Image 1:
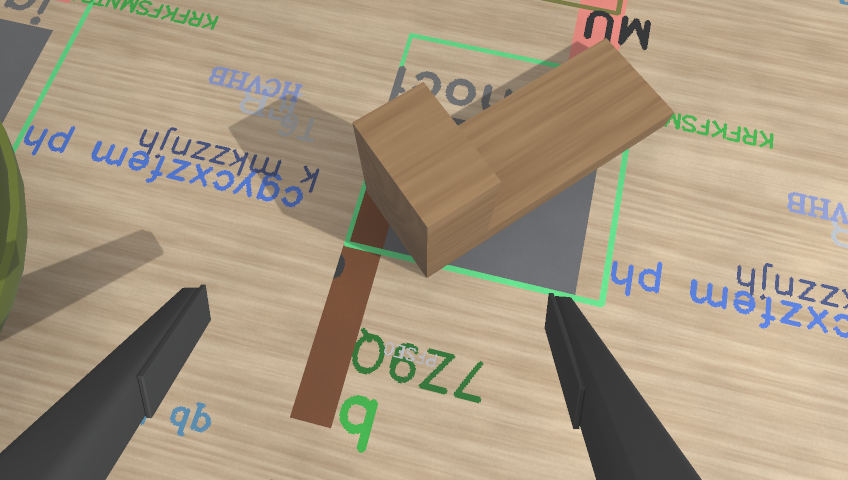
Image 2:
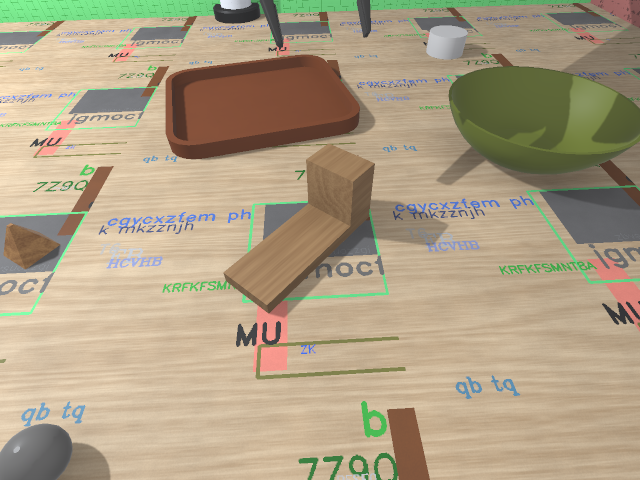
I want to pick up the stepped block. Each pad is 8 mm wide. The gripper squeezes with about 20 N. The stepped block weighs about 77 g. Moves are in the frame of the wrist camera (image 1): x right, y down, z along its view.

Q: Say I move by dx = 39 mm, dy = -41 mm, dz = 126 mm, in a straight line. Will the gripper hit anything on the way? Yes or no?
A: Yes
